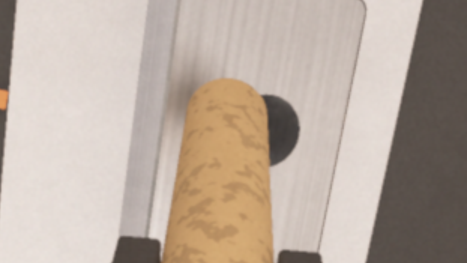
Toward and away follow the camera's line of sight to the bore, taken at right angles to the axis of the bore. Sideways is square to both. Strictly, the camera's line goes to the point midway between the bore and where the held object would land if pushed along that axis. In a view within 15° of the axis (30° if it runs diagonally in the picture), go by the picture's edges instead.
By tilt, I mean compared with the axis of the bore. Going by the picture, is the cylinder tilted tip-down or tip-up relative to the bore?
tip-up
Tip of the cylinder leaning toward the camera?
No
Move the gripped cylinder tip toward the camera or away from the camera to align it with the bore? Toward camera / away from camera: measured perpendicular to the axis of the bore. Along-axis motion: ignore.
away
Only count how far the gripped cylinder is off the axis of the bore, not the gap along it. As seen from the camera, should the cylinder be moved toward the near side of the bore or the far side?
far
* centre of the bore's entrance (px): (265, 131)
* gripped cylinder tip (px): (226, 116)
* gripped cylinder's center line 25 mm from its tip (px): (224, 160)
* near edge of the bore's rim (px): (234, 114)
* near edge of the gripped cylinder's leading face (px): (192, 96)
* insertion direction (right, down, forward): [-0.23, -0.31, 0.92]
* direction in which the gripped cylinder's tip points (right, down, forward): [0.04, -0.54, 0.84]
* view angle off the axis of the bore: 19.7°
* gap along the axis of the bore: 19.6 mm
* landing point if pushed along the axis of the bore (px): (208, 106)
